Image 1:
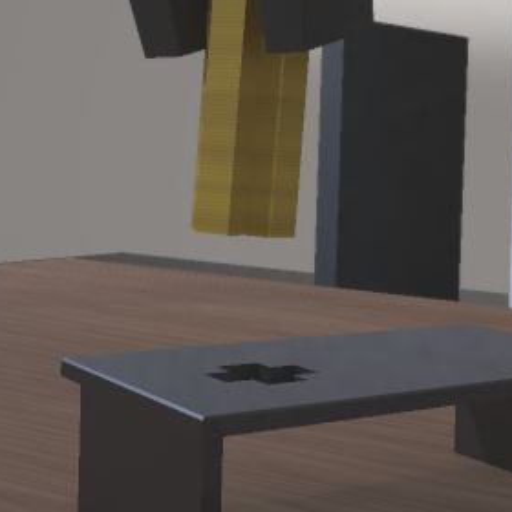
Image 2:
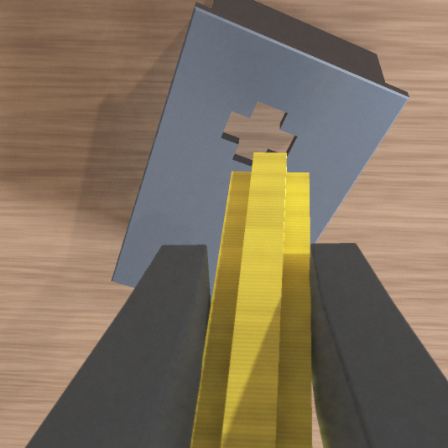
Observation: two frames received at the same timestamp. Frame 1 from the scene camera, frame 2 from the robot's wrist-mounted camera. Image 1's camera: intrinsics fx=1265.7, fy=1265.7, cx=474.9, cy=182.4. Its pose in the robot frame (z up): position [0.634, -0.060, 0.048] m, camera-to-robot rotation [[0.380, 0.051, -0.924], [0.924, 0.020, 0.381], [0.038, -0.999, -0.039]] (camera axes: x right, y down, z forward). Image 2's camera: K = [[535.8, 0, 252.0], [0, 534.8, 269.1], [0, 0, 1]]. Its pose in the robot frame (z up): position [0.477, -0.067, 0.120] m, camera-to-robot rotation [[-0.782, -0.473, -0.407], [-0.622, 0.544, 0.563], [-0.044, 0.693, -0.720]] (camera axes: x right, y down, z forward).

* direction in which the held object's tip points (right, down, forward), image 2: [0.07, -0.73, 0.68]
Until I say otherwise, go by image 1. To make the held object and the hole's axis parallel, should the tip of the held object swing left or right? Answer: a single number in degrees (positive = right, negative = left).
2.7
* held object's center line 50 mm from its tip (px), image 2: (254, 409)
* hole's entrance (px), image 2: (259, 137)
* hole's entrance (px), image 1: (261, 373)
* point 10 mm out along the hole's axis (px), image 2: (257, 160)
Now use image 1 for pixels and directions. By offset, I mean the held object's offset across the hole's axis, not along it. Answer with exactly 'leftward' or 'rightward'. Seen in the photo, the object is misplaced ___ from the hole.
leftward
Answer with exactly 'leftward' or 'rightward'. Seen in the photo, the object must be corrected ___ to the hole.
rightward
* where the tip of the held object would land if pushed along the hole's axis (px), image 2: (272, 129)
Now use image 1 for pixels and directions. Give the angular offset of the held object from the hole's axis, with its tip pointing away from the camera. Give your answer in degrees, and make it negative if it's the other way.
-1.3
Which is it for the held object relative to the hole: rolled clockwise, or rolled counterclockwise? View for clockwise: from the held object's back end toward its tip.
counterclockwise
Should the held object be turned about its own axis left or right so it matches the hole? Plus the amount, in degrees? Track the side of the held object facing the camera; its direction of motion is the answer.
left, 23.0 degrees
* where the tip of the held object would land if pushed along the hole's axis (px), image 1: (238, 372)
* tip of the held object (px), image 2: (270, 184)
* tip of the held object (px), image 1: (242, 233)
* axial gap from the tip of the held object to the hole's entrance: 21.8 mm
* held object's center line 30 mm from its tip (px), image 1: (257, 40)
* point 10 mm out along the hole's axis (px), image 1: (263, 309)
